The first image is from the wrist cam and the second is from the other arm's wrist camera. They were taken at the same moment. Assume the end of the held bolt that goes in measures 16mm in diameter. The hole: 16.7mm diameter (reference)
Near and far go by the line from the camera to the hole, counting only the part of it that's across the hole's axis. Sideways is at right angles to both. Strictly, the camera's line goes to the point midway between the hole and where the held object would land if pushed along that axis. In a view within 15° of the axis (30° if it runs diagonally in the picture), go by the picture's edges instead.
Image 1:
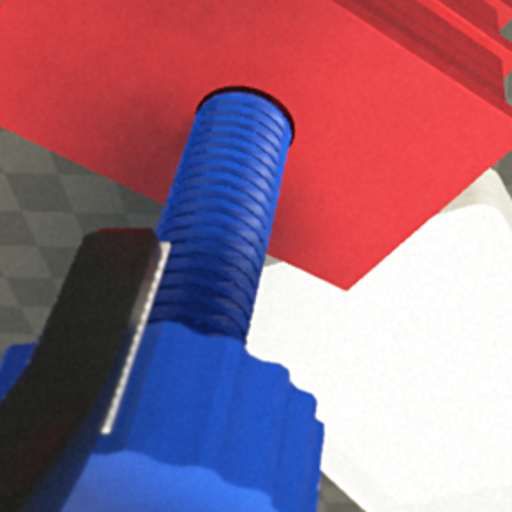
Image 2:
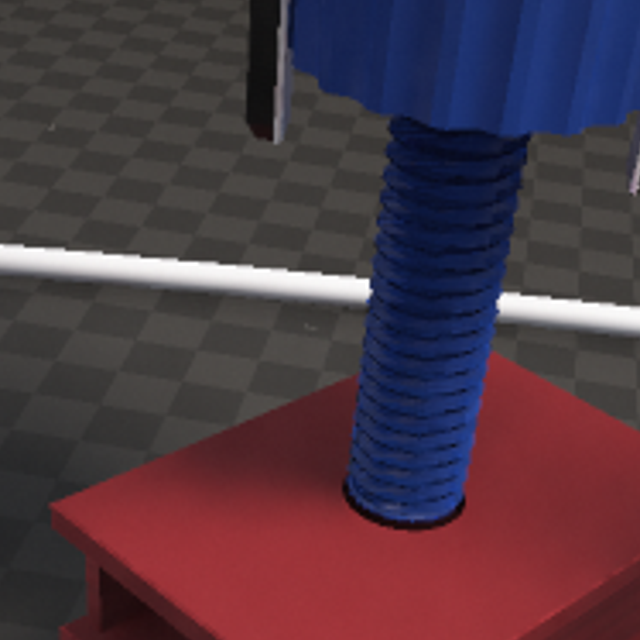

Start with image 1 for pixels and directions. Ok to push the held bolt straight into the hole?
Yes. It's lined up and straight, so push it straight in.
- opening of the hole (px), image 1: (245, 125)
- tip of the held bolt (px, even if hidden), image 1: (243, 127)
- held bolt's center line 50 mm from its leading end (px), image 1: (169, 391)
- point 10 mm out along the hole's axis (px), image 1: (234, 166)
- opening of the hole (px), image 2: (404, 493)
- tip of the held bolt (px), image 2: (404, 490)
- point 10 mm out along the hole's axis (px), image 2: (413, 428)
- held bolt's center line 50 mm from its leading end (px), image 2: (464, 98)
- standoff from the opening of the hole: 0.4 mm
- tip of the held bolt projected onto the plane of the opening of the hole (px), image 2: (404, 492)
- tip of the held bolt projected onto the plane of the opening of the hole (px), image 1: (244, 125)
